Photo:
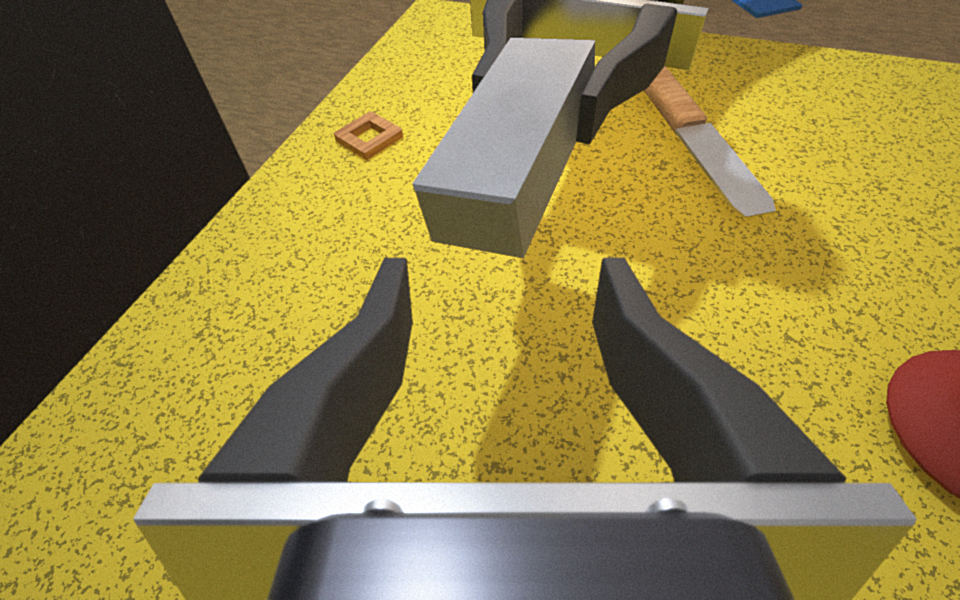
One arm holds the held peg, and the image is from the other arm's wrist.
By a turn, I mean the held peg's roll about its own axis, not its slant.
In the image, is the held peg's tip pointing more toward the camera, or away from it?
toward

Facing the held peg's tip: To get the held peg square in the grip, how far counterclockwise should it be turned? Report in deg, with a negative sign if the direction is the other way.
-6.9
